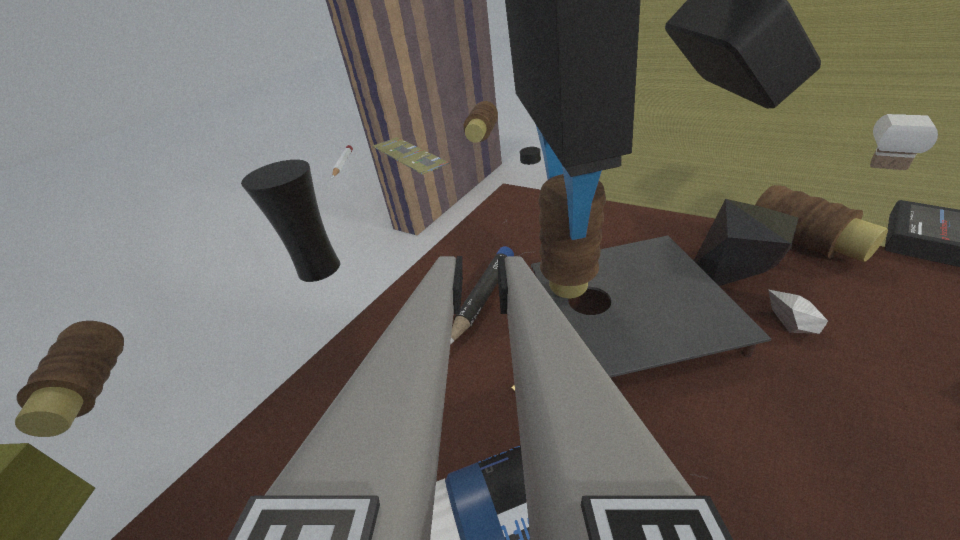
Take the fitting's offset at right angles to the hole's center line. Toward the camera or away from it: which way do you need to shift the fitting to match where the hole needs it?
Toward

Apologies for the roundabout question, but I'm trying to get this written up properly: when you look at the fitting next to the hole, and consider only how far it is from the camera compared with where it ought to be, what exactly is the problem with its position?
It's too far from the camera

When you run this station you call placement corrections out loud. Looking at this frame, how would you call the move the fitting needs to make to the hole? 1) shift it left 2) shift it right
2

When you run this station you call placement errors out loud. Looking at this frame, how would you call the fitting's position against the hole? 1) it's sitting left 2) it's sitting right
1

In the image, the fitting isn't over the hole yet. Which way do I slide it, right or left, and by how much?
Right, 13.8 mm

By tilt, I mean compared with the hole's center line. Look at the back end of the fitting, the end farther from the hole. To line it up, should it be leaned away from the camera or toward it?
Away

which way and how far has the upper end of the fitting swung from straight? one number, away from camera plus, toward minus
-5°
